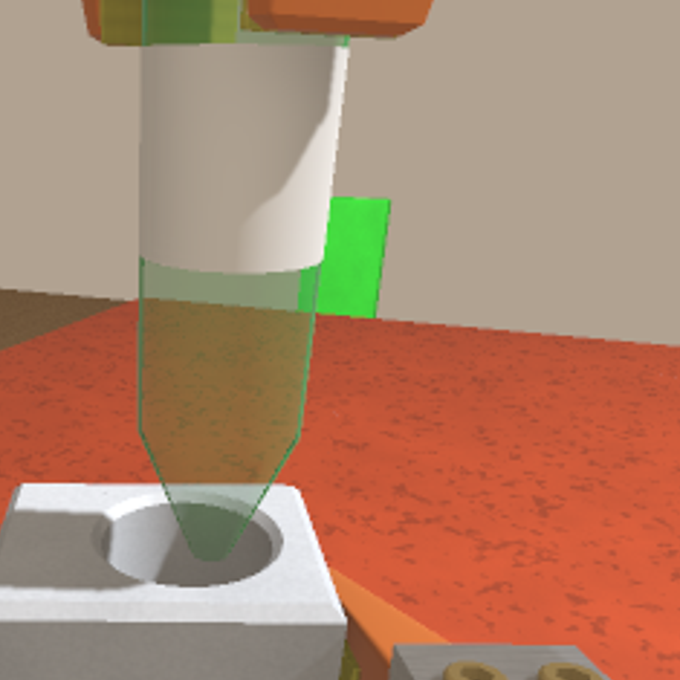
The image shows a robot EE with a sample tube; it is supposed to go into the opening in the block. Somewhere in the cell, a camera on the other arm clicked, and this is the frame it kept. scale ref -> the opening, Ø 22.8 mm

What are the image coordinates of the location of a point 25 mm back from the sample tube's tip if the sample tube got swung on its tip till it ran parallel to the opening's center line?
(219, 359)

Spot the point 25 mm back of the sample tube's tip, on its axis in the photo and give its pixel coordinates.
(222, 360)

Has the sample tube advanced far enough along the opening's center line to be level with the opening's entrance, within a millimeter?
Yes

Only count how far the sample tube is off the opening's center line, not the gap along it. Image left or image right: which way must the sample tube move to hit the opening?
Image left

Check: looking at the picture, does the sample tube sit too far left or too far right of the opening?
Too far right

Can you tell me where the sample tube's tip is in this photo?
(209, 551)

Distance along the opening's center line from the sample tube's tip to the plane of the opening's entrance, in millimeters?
0.2 mm

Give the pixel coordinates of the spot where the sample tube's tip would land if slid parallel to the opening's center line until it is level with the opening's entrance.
(209, 553)

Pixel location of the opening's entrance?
(186, 534)

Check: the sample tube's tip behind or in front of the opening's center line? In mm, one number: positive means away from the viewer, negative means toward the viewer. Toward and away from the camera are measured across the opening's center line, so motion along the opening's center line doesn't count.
-4.6
